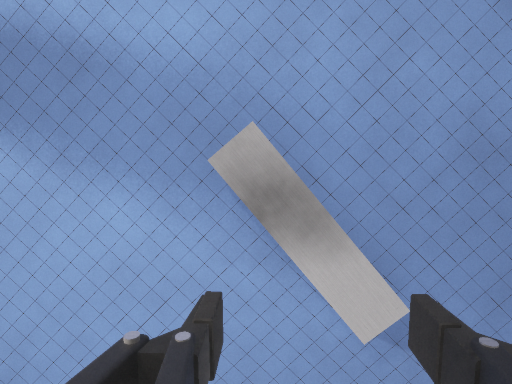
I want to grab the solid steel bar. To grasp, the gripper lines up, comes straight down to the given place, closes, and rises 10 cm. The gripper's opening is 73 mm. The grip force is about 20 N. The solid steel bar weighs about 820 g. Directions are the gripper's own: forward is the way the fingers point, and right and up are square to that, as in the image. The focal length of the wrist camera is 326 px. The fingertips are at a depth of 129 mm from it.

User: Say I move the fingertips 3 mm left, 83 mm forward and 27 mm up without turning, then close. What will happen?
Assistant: It swings in the fingers, since they grip too far from its center of mass.

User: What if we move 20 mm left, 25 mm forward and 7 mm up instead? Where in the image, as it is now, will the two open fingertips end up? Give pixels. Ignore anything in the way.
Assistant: [188, 276] and [344, 278]

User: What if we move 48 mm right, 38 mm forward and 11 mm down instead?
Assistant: [326, 302] and [472, 304]

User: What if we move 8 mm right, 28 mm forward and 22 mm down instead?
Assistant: [248, 330] and [399, 333]

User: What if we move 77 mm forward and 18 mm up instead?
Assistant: [240, 228] and [357, 229]

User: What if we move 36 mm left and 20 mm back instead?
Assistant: [110, 344] and [323, 349]

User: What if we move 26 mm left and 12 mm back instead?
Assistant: [147, 332] and [347, 336]

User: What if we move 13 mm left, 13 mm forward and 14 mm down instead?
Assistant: [198, 332] and [363, 335]
